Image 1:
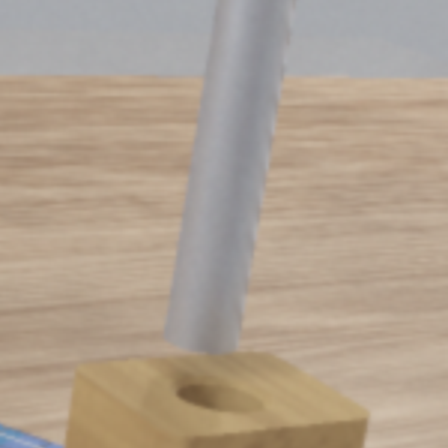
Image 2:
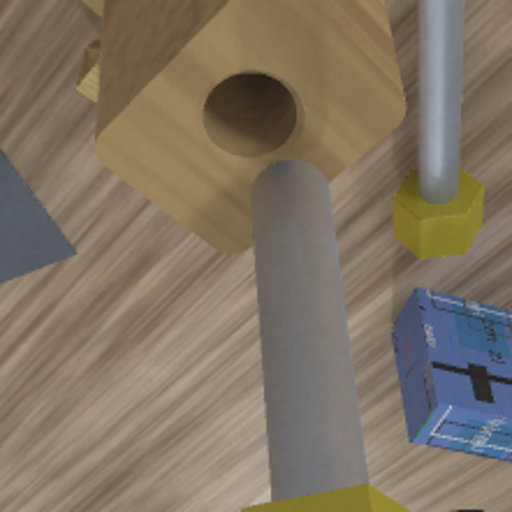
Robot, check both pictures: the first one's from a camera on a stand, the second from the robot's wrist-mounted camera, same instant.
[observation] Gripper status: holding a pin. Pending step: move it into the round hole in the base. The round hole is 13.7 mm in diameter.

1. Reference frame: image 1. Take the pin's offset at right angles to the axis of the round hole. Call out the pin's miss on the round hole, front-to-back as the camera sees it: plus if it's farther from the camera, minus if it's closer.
+10 mm
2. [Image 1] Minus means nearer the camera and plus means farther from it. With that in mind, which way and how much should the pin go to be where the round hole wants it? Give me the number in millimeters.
-10 mm
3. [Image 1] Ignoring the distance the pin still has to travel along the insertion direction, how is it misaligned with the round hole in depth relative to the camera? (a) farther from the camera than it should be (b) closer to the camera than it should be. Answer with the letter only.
a
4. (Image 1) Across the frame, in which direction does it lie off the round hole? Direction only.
left
